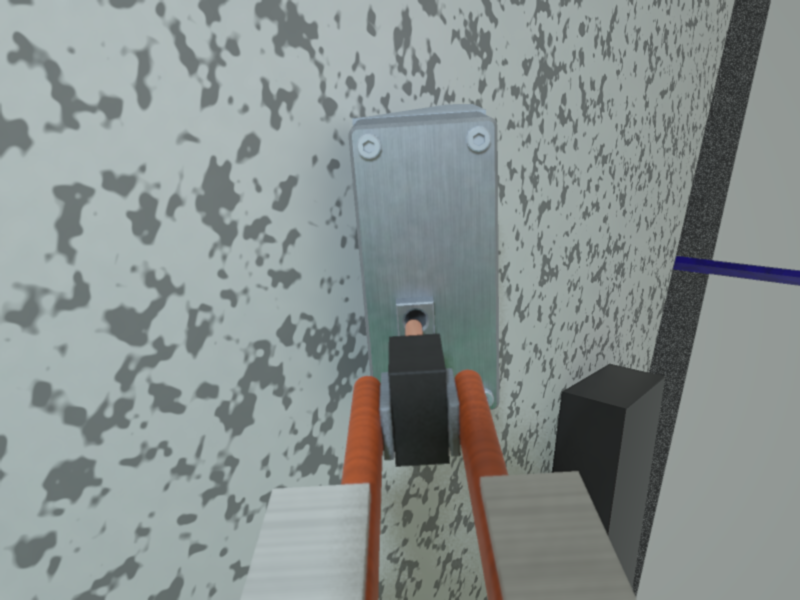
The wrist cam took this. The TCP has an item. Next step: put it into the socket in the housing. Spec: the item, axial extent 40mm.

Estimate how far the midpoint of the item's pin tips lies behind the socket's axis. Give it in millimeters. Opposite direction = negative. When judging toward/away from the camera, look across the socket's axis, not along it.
0.0
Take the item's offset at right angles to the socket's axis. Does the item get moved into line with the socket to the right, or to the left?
right
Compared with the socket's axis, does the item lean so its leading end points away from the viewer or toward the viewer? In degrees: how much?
0.0°
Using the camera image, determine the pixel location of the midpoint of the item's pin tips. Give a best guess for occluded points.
(414,346)
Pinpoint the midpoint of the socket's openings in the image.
(416,339)
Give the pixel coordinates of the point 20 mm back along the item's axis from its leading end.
(417,378)
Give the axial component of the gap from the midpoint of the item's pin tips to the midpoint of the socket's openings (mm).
4.8 mm
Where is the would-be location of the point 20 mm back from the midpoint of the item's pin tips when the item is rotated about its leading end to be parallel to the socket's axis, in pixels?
(417,378)
